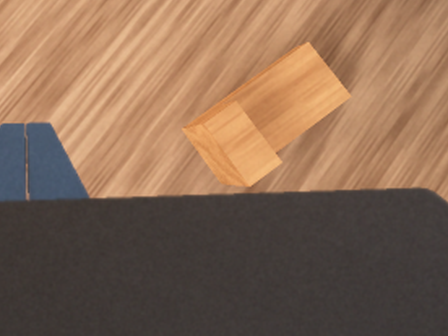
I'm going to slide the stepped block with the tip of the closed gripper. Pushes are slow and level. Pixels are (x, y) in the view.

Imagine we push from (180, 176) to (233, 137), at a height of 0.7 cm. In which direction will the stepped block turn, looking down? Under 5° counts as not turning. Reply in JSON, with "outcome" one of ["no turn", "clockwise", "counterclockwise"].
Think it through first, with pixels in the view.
In the view, it goes mostly right.
The center of mass is at (257, 120). Projected to the push's height, it's at (252, 121).
The push's line passes through the center of mass.
Pushing right, through the center of mass, slides it with almost no turn.
Answer: {"outcome": "no turn"}
